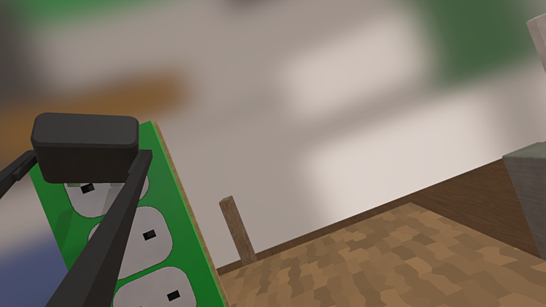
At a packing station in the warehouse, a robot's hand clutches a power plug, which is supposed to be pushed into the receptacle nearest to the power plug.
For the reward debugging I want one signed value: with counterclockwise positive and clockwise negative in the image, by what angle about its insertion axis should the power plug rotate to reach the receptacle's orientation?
19°
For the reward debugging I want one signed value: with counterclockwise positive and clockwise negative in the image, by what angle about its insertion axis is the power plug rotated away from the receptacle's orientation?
-19°
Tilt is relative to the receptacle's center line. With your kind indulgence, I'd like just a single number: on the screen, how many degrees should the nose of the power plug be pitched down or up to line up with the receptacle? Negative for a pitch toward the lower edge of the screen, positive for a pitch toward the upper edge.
+33°
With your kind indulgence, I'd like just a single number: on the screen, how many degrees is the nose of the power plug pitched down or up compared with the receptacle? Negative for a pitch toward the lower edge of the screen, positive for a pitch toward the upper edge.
-33°
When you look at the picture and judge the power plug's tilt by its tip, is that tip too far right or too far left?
The tip is too far left.
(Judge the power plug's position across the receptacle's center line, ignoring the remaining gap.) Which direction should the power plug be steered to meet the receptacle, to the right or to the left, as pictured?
It should be steered to the right.
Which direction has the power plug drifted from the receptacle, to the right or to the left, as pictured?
It has drifted to the left.
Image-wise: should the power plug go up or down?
Up
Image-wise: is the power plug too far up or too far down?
Too far down
